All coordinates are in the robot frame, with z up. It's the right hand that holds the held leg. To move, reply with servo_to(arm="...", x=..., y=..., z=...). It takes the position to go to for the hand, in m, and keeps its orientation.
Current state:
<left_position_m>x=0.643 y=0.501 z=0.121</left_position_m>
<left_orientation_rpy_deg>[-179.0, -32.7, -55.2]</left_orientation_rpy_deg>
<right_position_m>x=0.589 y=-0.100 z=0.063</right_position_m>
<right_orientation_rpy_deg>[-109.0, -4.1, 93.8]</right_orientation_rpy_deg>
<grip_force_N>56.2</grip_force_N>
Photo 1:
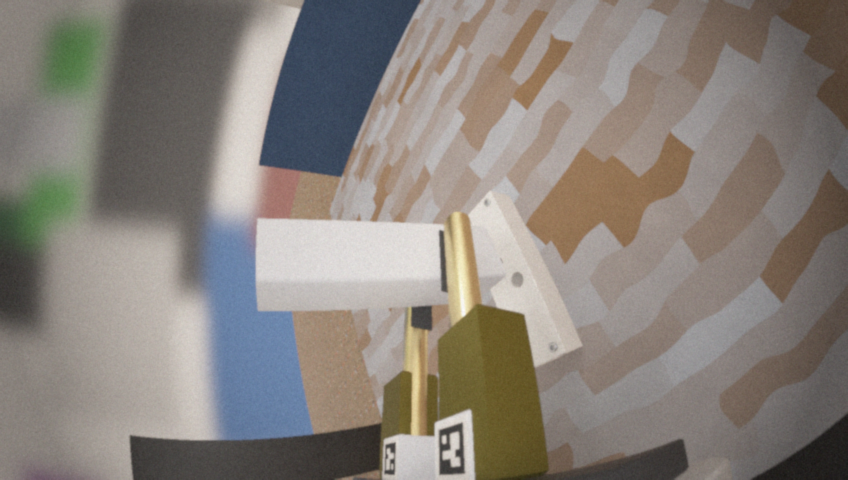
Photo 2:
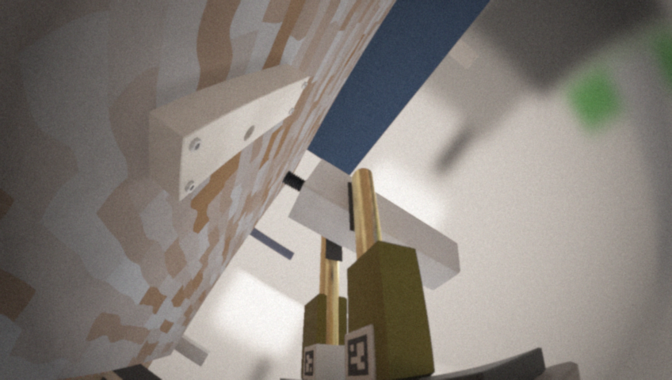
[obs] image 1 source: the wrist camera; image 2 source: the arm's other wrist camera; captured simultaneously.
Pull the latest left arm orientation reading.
[-179.0, -32.7, -55.2]

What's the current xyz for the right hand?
x=0.589 y=-0.100 z=0.063
